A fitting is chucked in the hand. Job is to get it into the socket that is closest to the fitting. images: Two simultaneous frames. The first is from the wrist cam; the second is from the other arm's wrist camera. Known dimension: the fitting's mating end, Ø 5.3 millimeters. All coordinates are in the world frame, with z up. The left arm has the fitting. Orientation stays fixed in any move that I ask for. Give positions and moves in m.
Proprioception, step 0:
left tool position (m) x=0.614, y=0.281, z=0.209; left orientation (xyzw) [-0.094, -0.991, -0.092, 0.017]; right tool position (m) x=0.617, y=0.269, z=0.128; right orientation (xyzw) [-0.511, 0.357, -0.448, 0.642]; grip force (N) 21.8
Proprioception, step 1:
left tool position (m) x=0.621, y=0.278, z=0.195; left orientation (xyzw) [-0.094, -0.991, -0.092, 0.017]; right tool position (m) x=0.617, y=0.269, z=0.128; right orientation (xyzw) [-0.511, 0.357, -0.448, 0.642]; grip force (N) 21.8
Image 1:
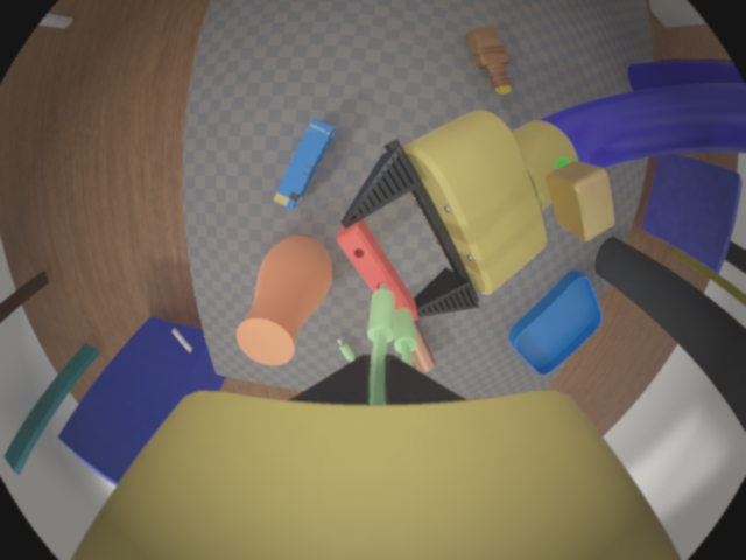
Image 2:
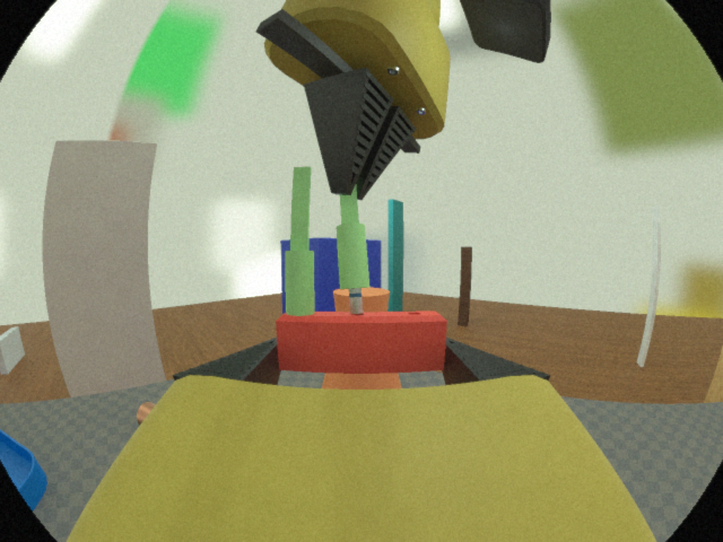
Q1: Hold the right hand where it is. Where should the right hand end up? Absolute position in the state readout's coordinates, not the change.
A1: x=0.617, y=0.269, z=0.128
